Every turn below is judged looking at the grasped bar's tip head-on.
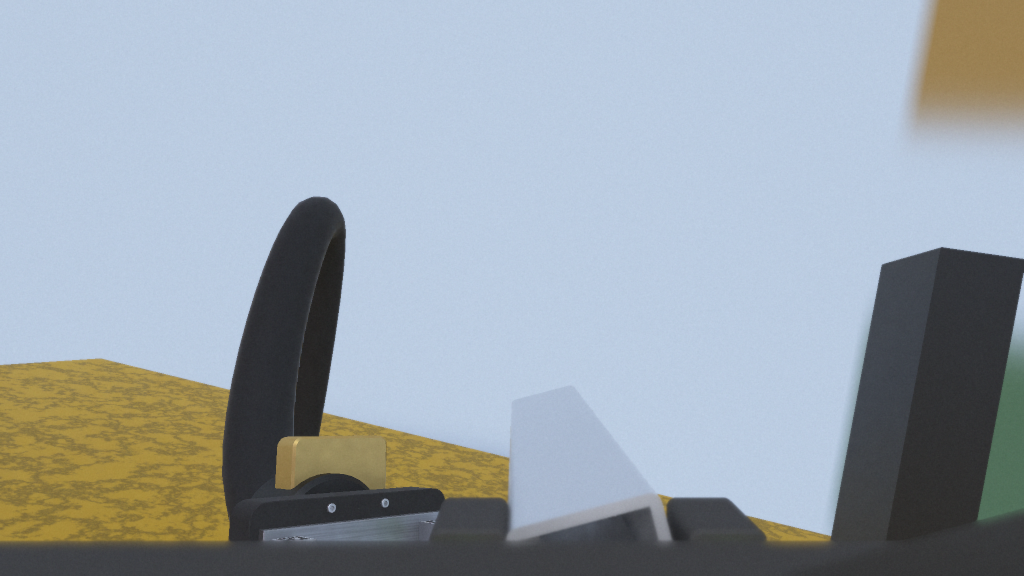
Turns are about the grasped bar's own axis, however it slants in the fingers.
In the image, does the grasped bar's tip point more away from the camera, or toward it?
Away
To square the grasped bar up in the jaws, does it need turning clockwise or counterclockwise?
Counterclockwise
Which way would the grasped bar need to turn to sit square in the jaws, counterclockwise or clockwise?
Counterclockwise
